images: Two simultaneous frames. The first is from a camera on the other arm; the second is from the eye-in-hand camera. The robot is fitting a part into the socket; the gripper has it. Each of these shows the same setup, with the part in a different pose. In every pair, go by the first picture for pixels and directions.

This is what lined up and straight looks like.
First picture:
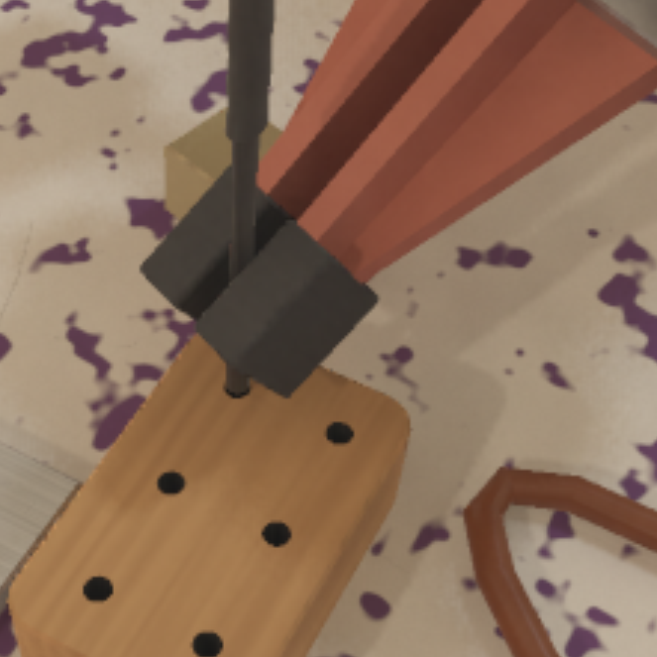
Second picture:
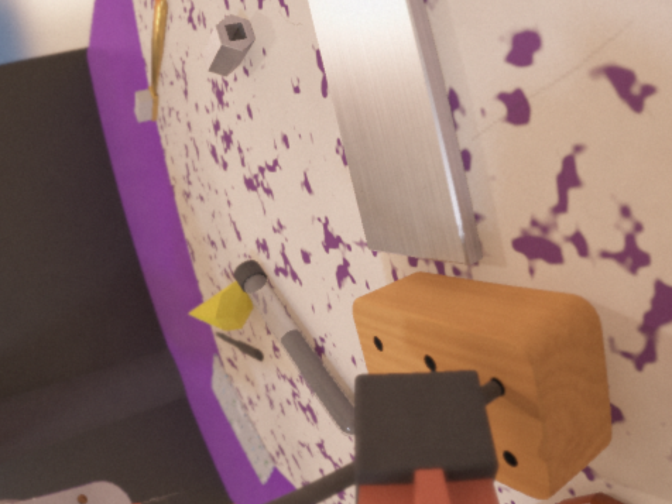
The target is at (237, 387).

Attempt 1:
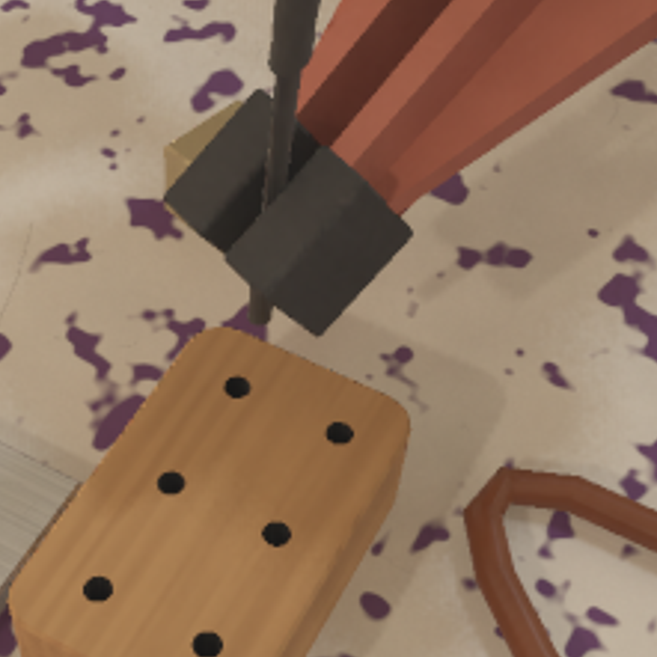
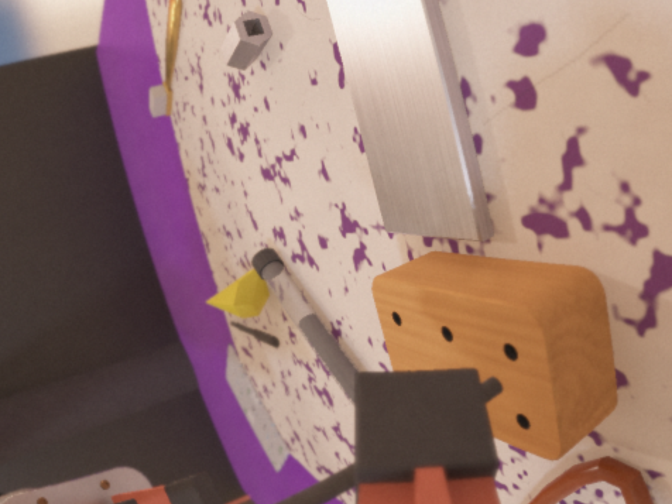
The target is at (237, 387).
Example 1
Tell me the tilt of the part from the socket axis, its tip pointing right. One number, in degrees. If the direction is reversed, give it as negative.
-2

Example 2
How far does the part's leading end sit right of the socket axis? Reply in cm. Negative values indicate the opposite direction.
0.29

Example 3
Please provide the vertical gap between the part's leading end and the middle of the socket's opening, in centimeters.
1.03 cm
